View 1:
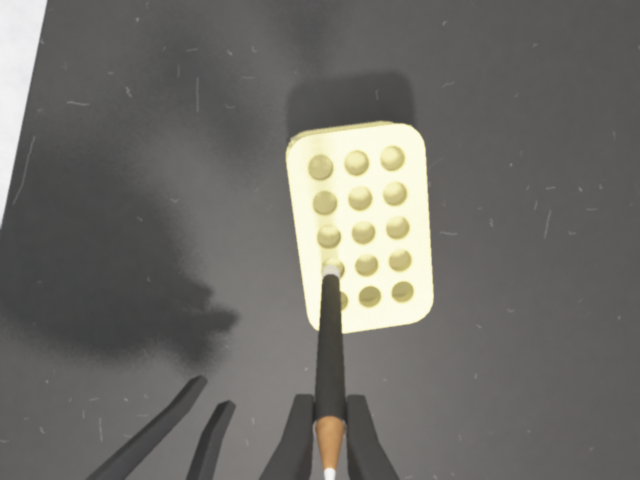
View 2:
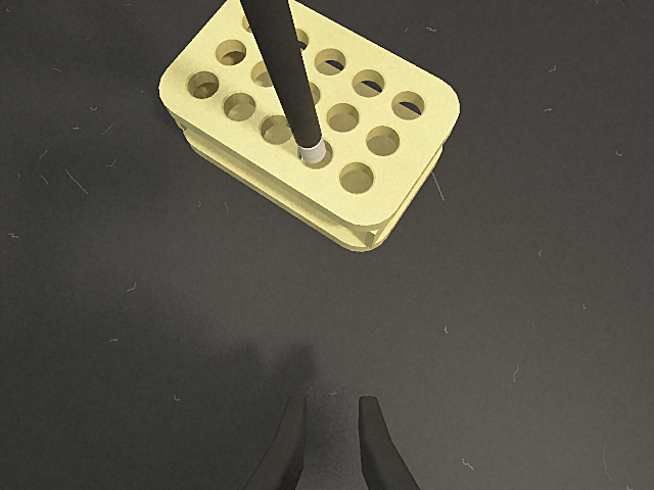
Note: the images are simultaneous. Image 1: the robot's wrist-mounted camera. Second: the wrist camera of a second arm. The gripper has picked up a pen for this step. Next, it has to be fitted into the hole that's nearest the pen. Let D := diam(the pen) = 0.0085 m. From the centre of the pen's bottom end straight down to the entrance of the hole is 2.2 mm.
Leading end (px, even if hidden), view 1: [330, 272]
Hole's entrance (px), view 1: [333, 270]
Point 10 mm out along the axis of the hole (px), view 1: [335, 277]
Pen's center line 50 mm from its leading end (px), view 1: [330, 317]
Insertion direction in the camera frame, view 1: [-0.08, -0.28, 0.96]
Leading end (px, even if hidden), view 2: [313, 152]
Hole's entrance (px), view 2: [316, 152]
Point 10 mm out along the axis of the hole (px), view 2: [314, 137]
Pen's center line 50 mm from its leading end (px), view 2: [285, 66]
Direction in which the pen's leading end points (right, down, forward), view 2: [0.11, 0.19, 0.98]
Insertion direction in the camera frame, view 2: [0.03, 0.26, 0.96]
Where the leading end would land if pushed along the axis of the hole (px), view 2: [313, 155]
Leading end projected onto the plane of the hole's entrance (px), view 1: [330, 271]
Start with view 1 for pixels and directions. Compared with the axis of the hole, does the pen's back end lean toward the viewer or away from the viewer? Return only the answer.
Toward
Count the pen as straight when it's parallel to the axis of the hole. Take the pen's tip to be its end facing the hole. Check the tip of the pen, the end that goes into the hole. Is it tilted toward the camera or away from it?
Away from it
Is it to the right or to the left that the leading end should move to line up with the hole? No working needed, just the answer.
Right
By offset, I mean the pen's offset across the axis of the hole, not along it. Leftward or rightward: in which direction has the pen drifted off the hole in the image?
Leftward
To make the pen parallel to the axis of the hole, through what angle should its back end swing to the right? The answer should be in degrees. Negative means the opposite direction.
5.8
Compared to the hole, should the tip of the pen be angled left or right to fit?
Left.
